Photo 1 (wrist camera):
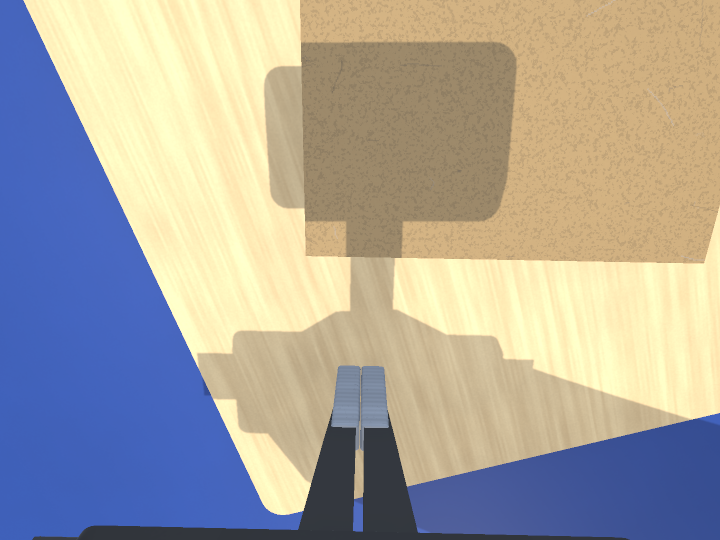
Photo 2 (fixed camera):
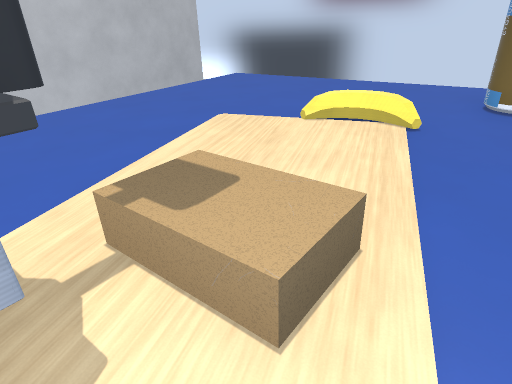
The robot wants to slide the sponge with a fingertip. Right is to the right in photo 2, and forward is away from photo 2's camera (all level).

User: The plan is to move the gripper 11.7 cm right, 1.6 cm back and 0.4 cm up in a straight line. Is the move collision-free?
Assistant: No.
